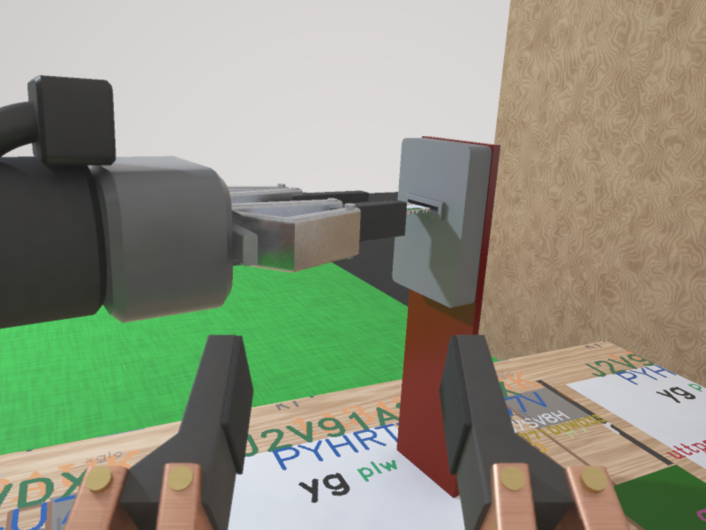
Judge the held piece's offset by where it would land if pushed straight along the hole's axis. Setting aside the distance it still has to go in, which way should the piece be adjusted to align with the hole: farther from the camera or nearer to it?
Nearer
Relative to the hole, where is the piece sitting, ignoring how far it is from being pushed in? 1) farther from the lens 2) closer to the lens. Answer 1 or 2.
1
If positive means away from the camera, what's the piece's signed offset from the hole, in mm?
+1.7 mm
